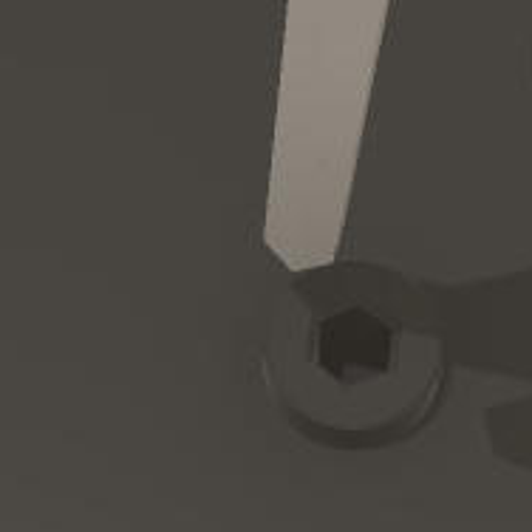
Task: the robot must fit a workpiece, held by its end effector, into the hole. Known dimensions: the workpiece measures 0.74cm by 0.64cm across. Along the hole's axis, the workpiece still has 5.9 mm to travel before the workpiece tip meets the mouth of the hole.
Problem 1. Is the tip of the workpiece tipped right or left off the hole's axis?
left
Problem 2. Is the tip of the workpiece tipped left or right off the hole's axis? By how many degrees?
4° left
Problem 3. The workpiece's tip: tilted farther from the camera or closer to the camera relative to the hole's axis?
farther
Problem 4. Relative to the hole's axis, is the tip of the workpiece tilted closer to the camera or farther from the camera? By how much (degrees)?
5° farther
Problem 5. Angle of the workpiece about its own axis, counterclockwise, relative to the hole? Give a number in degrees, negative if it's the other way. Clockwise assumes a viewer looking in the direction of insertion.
-8
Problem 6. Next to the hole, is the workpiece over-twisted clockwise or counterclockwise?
clockwise
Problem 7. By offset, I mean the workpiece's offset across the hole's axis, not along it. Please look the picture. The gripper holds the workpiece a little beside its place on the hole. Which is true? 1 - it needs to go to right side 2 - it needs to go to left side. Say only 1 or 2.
1
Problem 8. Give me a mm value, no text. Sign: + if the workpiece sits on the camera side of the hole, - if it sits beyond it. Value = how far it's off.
-6.2
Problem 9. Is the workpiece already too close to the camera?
No
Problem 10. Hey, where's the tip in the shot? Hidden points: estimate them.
(303, 234)
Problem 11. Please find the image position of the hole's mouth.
(354, 341)
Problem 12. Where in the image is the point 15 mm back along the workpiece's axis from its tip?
(318, 133)
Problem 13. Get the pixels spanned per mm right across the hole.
10.8
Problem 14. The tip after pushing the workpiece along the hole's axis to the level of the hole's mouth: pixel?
(302, 274)
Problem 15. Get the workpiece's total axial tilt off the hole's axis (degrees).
6
